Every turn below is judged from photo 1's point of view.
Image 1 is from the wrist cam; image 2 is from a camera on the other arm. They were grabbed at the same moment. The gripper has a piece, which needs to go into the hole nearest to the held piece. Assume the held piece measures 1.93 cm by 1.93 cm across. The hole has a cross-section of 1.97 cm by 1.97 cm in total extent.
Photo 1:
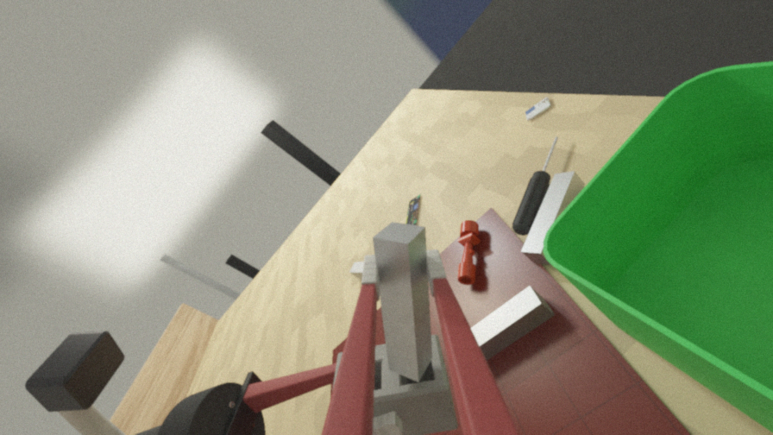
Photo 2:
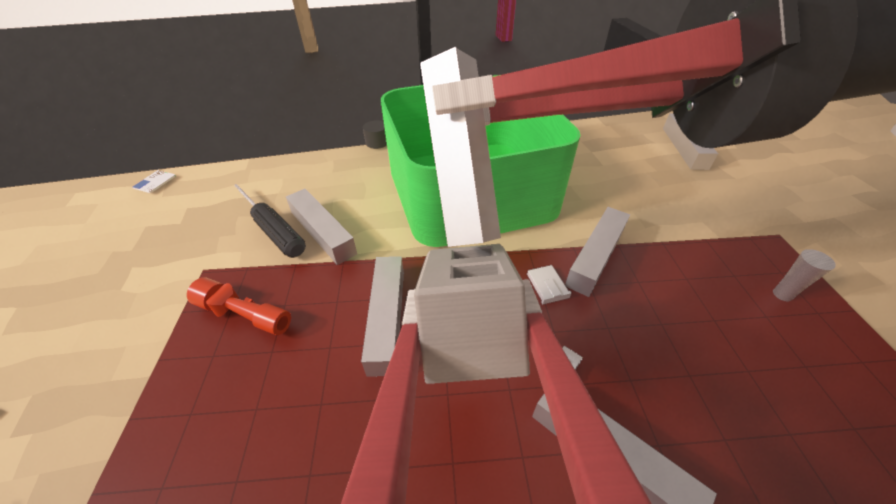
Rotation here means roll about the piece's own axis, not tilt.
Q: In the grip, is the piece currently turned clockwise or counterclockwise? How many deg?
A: Clockwise, 31°
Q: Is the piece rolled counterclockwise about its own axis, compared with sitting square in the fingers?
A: No
